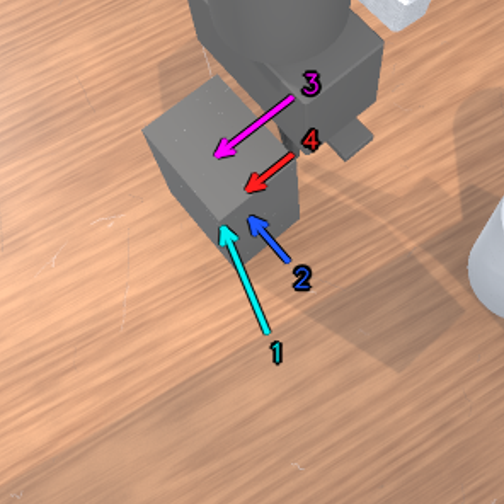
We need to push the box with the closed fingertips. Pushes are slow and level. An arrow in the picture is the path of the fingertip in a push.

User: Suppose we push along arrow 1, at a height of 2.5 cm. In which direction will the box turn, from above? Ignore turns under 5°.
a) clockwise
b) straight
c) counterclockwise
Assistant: a
